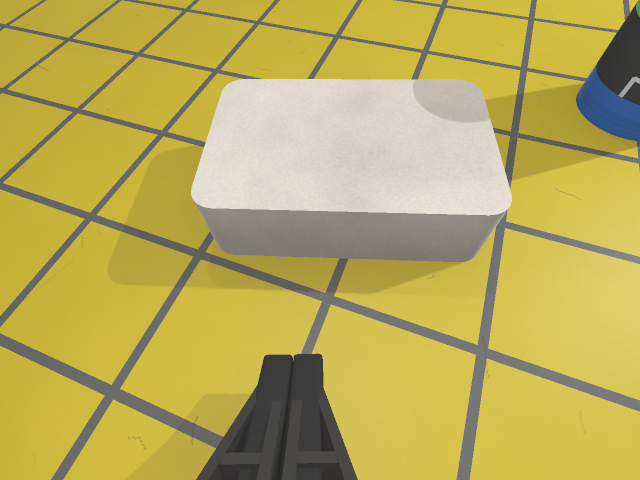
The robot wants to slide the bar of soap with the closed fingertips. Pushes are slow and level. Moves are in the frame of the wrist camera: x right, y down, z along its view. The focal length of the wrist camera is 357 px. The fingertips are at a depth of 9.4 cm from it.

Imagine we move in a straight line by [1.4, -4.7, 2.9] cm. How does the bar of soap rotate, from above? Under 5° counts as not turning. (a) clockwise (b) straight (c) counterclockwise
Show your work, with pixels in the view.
The push goes from [294, 369] to [341, 201].
In the view, it goes mostly up.
The center of mass is at [347, 166].
The push's line passes through the center of mass.
Pushing up, through the center of mass, slides it with almost no turn.
Answer: b
